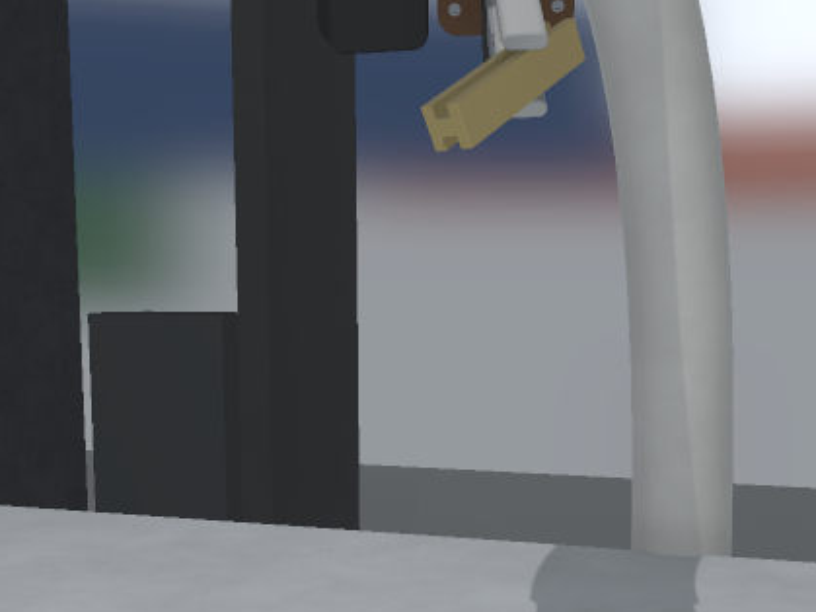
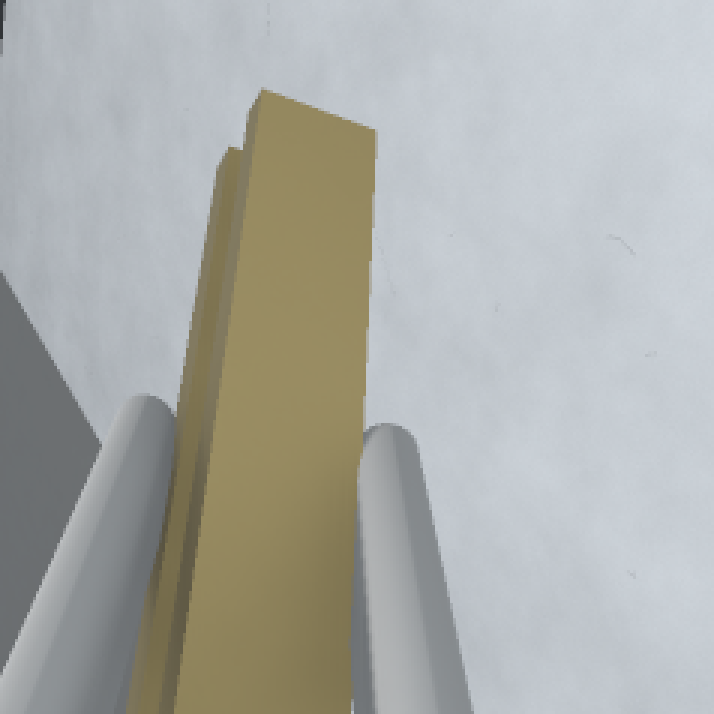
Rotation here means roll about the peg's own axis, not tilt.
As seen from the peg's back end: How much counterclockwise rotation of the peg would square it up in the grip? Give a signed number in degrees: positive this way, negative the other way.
20
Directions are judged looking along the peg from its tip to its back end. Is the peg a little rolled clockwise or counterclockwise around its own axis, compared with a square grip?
Counterclockwise
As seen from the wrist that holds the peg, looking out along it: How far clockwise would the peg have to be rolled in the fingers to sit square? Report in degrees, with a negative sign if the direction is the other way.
-20
